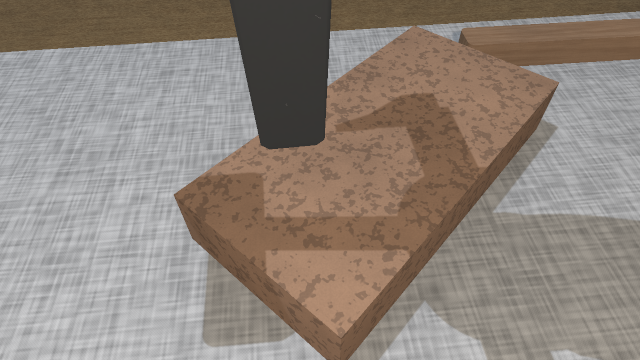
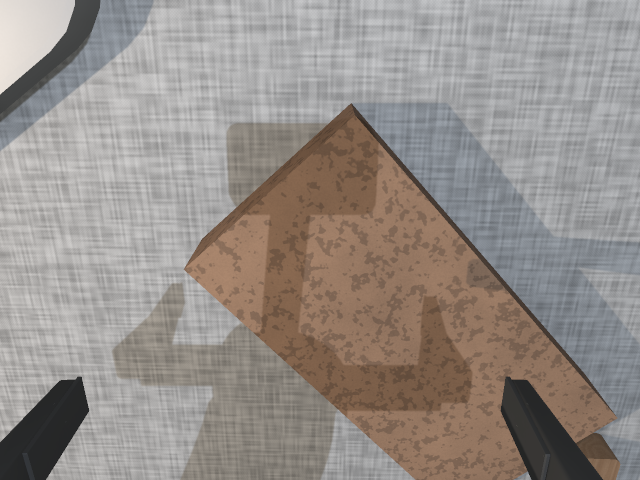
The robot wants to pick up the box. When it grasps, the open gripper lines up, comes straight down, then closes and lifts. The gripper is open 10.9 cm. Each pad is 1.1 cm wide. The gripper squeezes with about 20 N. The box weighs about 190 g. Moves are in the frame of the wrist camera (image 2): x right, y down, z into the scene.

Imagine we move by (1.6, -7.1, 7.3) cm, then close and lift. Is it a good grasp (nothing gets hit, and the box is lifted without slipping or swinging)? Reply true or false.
false

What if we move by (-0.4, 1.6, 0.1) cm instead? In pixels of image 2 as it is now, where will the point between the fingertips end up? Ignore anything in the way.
(279, 452)

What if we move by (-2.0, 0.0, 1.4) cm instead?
(225, 378)

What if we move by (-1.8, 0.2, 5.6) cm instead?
(251, 354)

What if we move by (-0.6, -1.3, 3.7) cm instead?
(279, 321)

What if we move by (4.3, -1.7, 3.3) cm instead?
(431, 311)
